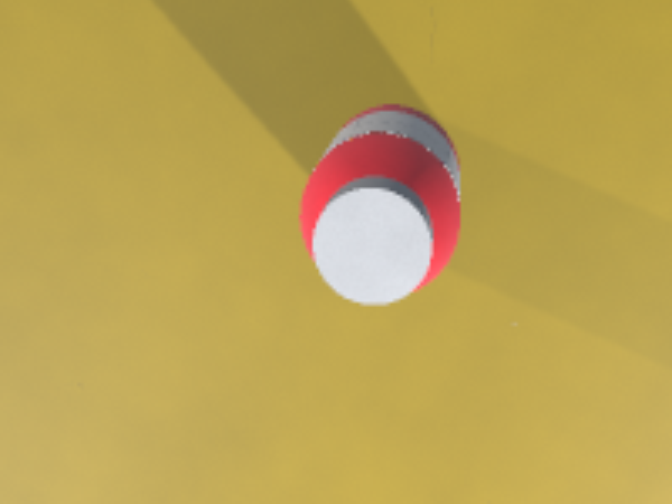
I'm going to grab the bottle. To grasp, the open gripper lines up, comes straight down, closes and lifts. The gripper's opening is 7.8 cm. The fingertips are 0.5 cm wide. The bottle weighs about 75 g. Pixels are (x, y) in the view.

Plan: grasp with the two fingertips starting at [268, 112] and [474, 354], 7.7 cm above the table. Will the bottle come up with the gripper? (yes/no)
yes
